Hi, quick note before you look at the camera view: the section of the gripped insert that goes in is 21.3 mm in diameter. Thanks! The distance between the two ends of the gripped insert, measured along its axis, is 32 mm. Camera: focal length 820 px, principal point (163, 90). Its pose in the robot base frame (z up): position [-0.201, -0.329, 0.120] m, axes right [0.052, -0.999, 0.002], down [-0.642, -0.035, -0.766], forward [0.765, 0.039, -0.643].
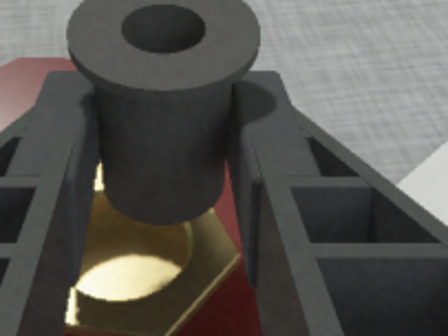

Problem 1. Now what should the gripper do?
Shift the gripped insert 0.008 m to the left and 0.005 m toward the viewer. Then guide it straight in.
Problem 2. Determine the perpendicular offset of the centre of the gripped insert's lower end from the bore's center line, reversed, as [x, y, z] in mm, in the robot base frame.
[-6.1, 7.1, 0.0]
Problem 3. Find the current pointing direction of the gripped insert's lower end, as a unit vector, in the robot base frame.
[0.00, 0.00, -1.00]
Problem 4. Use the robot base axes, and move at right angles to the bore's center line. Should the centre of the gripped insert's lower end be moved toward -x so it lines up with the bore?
Yes
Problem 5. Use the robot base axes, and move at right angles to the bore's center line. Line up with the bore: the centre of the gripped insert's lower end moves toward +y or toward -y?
+y
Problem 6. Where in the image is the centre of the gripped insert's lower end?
(163, 178)
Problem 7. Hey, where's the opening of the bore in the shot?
(120, 239)
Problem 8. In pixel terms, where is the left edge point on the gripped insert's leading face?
(101, 179)
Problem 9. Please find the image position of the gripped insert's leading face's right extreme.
(224, 176)
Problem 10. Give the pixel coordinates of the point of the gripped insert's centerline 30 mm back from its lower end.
(163, 38)
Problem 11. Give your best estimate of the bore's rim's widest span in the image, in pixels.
136 px
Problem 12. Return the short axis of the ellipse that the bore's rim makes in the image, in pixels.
106 px
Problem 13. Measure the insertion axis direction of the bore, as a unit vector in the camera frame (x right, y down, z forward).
[0.00, 0.77, 0.64]
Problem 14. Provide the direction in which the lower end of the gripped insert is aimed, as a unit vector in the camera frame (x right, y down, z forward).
[0.00, 0.77, 0.64]
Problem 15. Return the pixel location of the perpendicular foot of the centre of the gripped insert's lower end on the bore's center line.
(119, 202)
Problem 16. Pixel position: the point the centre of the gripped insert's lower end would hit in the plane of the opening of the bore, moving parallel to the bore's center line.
(163, 214)
